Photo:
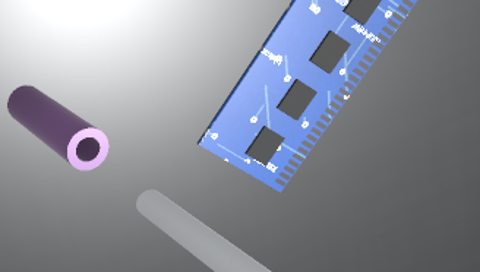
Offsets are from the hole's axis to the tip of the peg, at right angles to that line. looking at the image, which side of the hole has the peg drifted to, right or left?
left
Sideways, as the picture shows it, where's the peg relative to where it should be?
Too far left
